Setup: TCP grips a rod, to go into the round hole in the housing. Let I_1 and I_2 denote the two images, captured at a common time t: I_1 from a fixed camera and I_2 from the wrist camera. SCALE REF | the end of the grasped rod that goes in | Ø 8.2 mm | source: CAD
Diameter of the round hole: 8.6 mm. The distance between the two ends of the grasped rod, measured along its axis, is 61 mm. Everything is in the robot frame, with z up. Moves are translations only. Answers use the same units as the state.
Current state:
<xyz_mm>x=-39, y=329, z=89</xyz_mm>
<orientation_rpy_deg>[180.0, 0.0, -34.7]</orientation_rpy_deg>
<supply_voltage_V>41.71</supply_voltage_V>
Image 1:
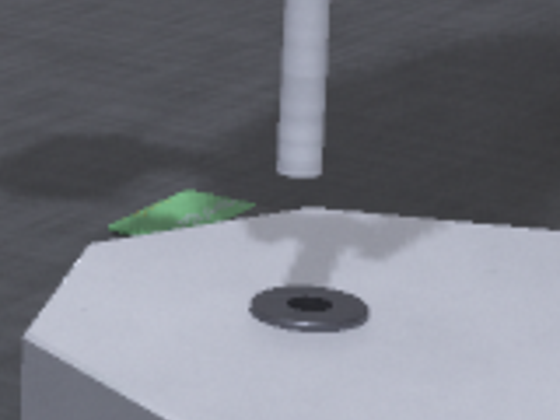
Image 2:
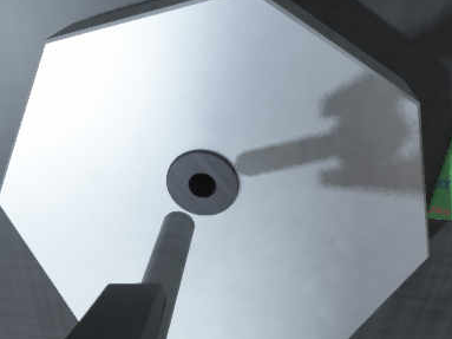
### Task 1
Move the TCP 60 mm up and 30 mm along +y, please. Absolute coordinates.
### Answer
x=-39, y=359, z=149
